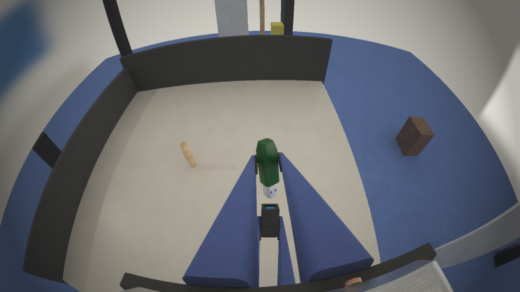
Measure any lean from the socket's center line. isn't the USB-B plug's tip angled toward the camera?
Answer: no
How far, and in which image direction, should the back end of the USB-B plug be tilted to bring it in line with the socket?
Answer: 6° to the right
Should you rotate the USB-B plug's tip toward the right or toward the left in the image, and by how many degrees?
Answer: Toward the left, 6°
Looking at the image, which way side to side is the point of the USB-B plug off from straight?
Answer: Right
